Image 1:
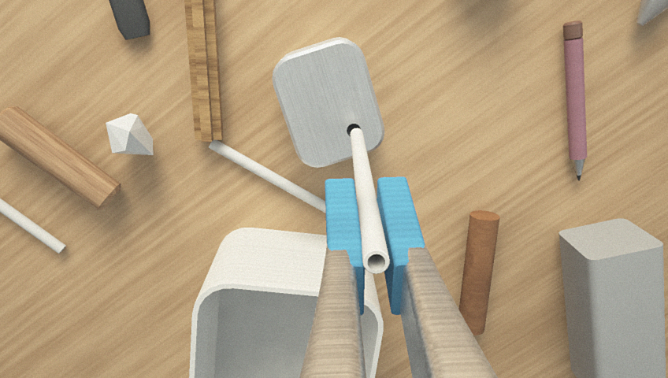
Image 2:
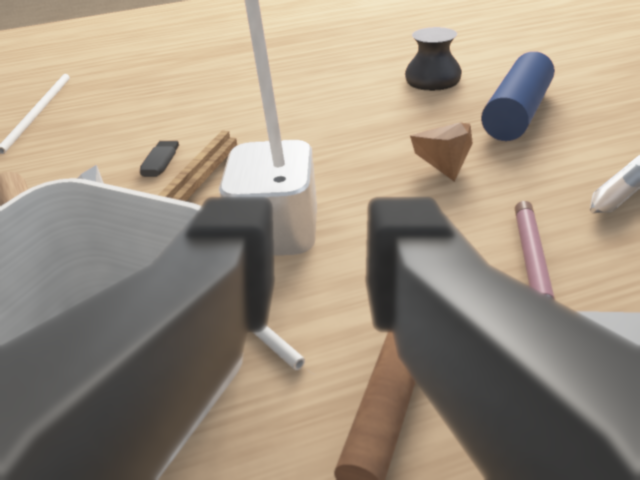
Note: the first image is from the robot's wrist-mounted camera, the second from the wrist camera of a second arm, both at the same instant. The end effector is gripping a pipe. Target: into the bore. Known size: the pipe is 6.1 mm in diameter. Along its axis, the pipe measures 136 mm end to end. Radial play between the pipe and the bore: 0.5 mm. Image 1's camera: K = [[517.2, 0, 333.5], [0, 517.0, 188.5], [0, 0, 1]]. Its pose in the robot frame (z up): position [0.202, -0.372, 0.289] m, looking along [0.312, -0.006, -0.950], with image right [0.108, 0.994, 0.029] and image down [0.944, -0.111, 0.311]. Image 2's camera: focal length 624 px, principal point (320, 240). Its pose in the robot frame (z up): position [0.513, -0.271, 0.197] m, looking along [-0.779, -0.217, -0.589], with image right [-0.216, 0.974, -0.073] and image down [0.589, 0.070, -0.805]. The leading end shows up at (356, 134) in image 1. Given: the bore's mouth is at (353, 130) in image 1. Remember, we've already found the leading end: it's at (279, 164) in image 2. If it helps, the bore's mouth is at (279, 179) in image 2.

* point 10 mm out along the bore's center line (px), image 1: (355, 134)
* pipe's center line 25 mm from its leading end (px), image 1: (358, 146)
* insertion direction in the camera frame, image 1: [-0.03, -0.31, 0.95]
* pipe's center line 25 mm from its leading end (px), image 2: (271, 118)
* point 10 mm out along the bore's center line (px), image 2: (277, 161)
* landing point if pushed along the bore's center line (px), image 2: (281, 179)
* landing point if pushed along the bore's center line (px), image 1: (355, 130)
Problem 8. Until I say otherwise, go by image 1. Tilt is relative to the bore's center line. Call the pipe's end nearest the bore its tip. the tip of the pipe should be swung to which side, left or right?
left
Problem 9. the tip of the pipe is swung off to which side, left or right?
right
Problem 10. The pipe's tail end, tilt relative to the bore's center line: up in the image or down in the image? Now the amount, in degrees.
0°
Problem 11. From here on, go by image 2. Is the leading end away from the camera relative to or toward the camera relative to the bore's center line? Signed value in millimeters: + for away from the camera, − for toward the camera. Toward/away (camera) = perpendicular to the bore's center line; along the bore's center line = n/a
-0.5
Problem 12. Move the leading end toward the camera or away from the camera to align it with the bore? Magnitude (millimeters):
0.5 mm away
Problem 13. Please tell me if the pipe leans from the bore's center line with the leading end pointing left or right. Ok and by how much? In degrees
2° right
